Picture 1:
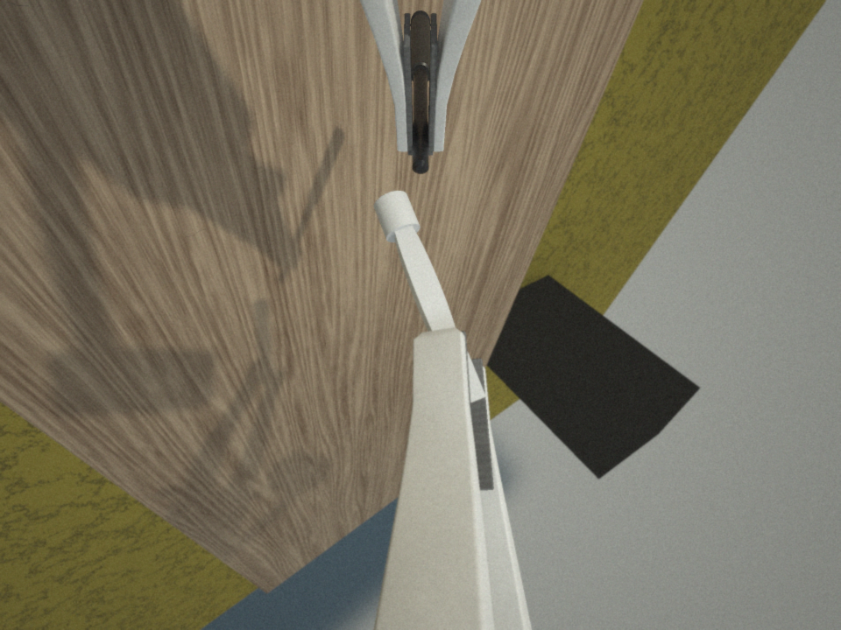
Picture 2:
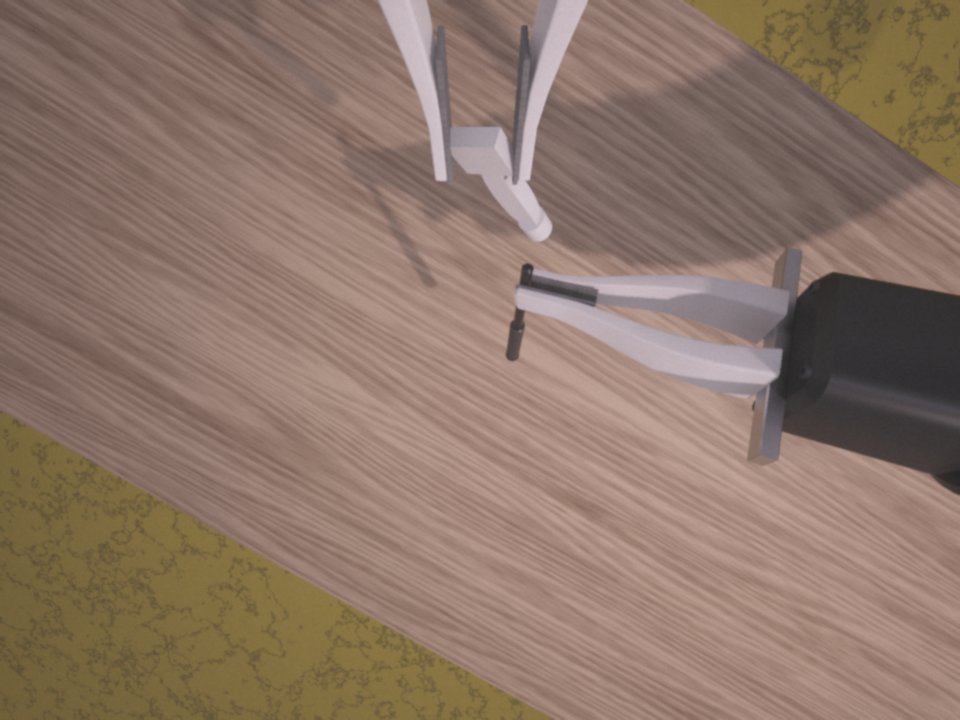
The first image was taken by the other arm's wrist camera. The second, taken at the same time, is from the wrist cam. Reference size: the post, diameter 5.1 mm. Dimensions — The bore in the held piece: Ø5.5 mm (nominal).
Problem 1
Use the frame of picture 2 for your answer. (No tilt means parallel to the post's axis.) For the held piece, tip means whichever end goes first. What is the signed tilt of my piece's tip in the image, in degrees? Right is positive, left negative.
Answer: 22°
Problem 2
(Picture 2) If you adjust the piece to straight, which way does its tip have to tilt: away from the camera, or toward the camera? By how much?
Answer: Toward the camera, 19 degrees
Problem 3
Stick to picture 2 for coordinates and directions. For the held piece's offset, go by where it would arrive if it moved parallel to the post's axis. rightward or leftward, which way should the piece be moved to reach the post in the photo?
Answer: leftward
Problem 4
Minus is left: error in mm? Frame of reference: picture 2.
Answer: 2 mm
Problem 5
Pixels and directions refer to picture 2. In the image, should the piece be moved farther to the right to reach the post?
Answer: No
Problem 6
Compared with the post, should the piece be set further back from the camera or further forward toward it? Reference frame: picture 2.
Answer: Further forward
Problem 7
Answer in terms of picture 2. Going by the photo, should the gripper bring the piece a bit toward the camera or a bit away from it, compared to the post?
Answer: A bit toward the camera, 8 mm.
